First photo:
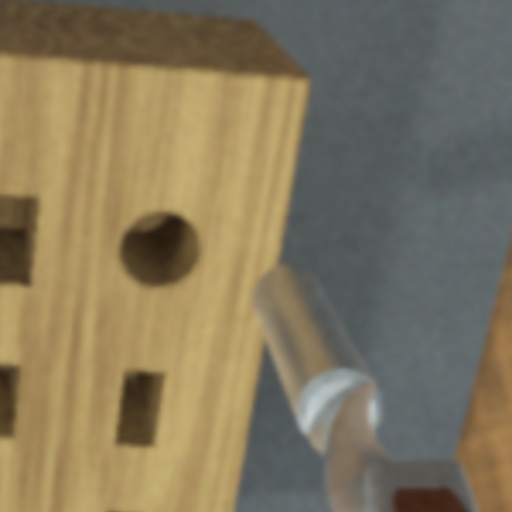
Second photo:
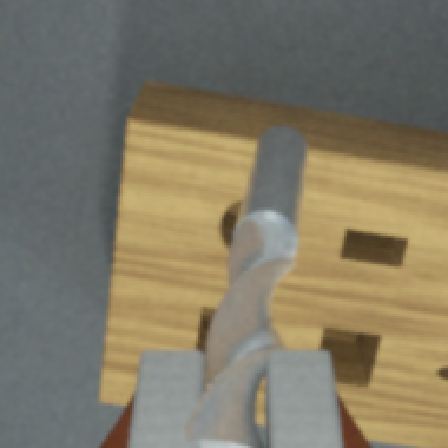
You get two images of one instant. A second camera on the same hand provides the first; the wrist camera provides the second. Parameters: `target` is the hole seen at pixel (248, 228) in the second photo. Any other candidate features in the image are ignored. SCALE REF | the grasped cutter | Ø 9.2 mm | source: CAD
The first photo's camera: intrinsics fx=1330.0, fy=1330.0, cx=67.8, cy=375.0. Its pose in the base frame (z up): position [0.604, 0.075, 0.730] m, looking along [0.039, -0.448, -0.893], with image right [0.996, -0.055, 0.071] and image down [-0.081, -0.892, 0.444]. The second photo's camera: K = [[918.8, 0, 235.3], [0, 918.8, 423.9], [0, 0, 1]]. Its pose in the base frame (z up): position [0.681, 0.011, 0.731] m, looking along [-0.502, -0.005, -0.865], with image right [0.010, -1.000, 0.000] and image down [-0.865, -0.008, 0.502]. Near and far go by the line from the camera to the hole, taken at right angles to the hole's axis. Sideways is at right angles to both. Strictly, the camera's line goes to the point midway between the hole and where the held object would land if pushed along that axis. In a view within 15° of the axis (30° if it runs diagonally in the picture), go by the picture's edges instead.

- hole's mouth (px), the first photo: (161, 251)
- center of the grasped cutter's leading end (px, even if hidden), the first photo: (286, 295)
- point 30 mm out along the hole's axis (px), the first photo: (195, 344)
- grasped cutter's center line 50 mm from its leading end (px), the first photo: (357, 446)
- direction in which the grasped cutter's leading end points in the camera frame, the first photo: [0.01, -0.36, 0.93]
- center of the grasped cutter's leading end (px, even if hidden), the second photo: (282, 150)
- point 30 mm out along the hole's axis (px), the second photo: (250, 287)
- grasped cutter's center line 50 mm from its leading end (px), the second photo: (259, 271)
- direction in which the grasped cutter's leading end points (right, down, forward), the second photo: [0.10, -0.56, 0.82]
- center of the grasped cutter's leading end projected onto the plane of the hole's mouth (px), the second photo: (280, 142)
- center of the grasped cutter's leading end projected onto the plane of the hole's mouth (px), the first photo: (277, 279)

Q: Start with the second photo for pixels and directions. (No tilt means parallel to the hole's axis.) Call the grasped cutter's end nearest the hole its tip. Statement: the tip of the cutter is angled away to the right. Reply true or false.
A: true

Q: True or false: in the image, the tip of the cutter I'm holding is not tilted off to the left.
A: True

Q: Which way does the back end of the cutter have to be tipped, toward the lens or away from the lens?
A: Toward the lens

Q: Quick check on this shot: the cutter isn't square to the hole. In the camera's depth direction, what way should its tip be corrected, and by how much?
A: Away from the camera, 4°

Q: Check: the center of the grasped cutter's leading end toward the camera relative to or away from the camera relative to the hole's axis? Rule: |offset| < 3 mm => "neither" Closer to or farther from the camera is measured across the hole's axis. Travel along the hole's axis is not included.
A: toward

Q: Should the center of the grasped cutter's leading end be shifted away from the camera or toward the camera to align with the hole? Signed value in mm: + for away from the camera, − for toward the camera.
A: 15.2

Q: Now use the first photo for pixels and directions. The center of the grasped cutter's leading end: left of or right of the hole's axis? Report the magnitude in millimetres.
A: right, 12.7 mm

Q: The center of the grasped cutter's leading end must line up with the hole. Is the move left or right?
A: left
